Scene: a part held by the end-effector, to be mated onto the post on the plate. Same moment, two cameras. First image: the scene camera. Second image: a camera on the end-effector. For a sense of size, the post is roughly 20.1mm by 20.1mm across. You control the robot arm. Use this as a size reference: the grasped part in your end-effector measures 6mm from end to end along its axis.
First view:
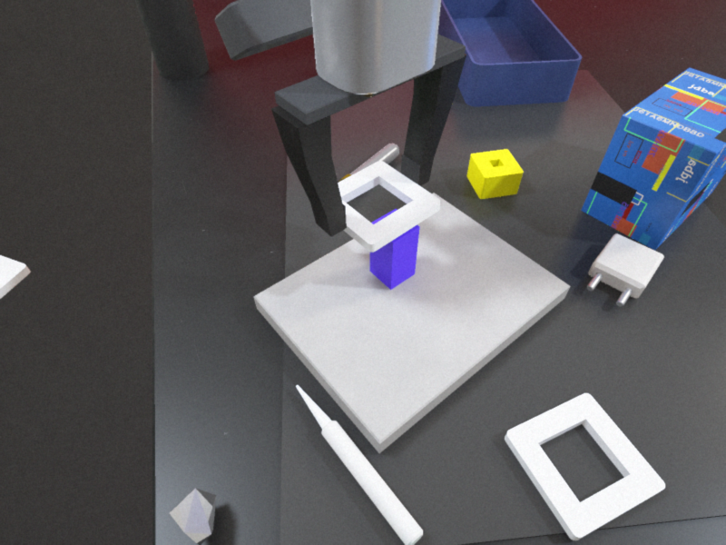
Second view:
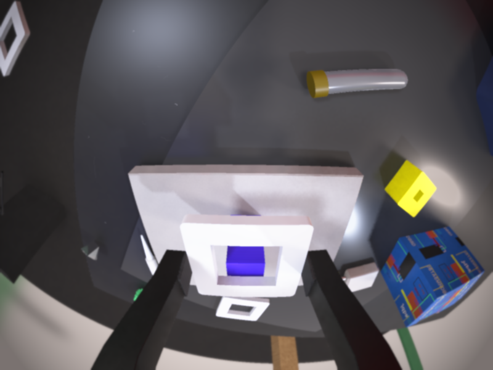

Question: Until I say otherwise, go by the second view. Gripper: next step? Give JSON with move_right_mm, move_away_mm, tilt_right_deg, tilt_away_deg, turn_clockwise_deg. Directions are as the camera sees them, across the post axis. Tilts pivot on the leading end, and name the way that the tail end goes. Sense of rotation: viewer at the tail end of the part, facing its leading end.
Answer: {"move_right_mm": -0.6, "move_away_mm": 16.6, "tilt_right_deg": 1, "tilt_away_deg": 1, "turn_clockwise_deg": 1}
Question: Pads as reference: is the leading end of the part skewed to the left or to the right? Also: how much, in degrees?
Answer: Right, 1°
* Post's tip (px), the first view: x=394, y=225
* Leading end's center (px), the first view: x=376, y=207
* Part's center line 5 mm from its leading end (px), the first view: x=376, y=200
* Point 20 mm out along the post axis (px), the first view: x=396, y=197
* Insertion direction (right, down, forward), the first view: [0.01, 0.66, 0.75]
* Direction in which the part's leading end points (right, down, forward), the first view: [0.04, 0.66, 0.75]
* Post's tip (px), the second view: x=245, y=274
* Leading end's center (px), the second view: x=246, y=258
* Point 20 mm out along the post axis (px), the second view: x=245, y=306
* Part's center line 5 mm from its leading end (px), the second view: x=246, y=266
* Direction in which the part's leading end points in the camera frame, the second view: [0.02, -0.49, 0.87]
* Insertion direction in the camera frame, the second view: [0.00, -0.50, 0.87]
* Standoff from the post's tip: 2.0 mm
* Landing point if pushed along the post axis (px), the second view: x=246, y=255
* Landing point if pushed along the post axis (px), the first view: x=376, y=210
